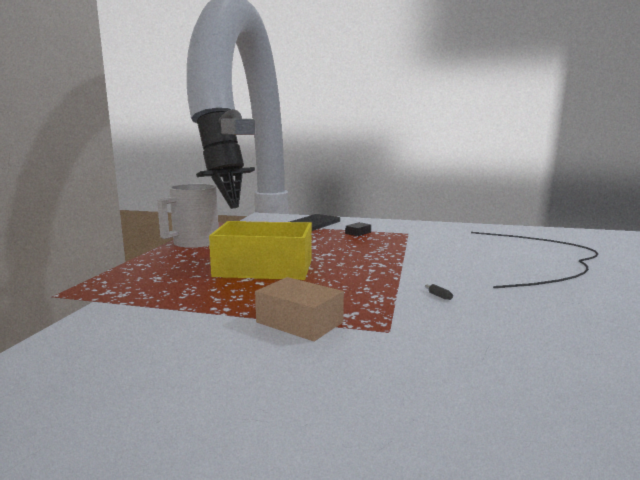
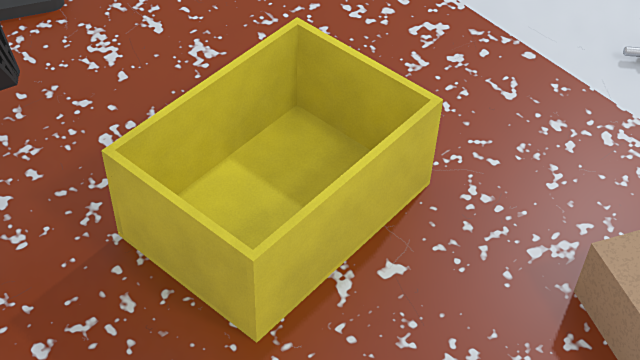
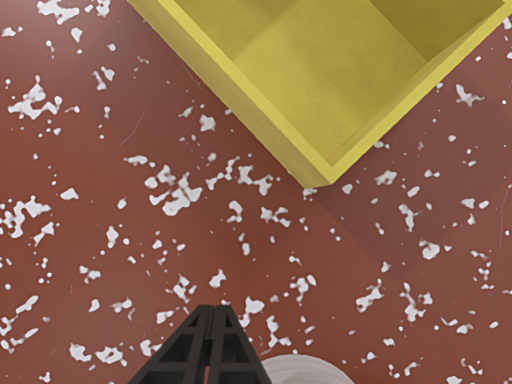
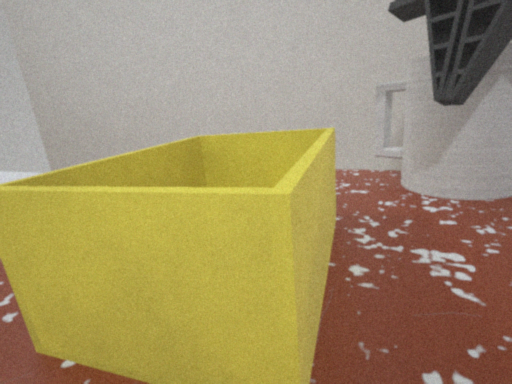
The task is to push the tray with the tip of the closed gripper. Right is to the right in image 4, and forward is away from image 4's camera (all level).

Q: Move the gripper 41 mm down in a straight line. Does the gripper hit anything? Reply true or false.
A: true
